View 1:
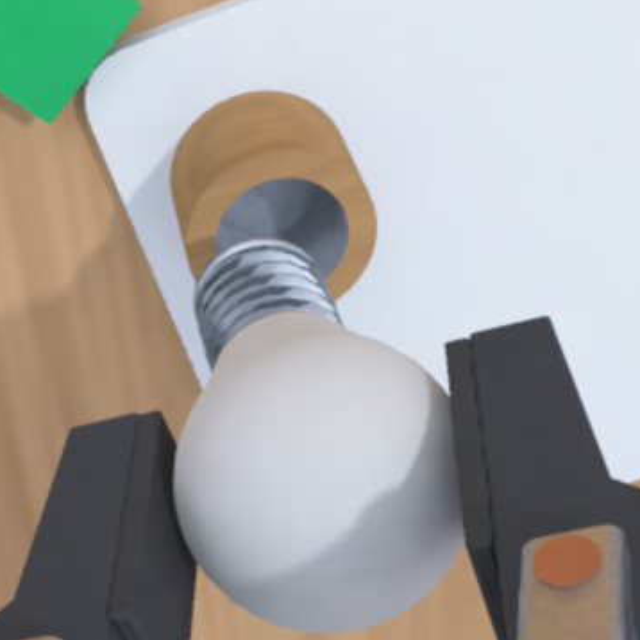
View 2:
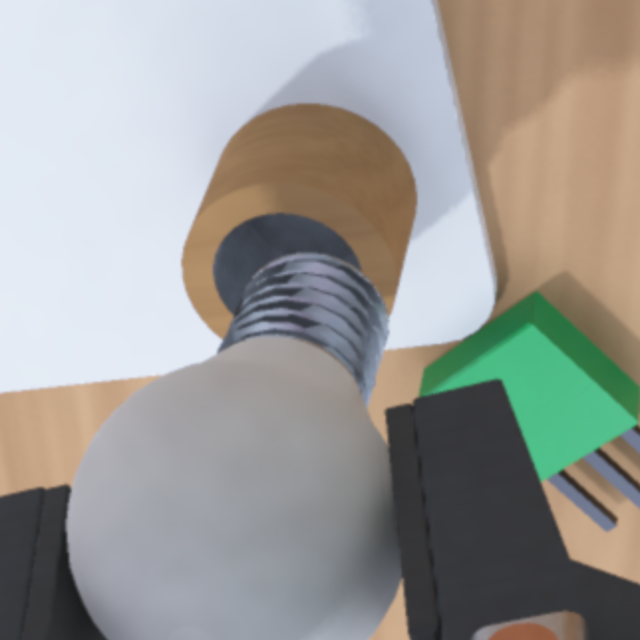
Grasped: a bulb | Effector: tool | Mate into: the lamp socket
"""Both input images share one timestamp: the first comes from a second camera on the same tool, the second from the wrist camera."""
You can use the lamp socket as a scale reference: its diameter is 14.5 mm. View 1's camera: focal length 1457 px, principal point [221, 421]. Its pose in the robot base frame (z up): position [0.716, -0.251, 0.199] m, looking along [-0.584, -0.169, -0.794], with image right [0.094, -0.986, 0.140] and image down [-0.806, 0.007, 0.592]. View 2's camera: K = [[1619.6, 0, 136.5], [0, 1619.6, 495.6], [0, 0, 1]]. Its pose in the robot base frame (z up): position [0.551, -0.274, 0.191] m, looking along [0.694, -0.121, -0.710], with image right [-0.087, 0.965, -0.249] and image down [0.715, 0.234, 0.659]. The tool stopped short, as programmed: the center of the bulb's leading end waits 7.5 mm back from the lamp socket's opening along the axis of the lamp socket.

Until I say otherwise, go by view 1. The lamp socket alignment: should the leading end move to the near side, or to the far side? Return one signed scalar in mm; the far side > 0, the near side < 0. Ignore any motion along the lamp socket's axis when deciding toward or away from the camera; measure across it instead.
-0.6
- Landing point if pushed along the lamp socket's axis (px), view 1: [246, 256]
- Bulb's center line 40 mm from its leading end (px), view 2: [204, 615]
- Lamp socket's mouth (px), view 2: [287, 278]
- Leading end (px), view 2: [315, 315]
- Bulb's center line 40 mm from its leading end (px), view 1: [351, 559]
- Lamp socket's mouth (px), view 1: [282, 239]
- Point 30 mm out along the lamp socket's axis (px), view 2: [220, 485]
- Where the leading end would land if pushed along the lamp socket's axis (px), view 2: [329, 269]
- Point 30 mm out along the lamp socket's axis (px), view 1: [339, 402]
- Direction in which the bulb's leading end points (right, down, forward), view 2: [0.28, -0.63, 0.73]
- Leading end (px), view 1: [257, 292]

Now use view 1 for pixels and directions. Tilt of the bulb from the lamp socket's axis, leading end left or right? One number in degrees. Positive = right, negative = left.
-1
